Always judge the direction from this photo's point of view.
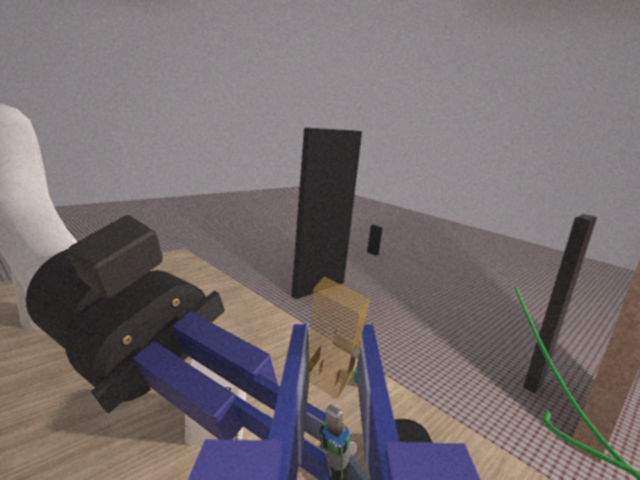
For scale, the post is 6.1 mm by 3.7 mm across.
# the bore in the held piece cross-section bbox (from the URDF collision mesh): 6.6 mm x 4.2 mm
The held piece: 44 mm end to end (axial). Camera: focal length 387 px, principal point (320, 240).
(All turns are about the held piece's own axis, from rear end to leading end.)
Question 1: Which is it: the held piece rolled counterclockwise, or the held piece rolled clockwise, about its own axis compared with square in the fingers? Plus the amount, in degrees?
30.8 deg clockwise
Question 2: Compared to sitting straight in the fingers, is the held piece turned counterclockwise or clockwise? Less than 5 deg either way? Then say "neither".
Clockwise
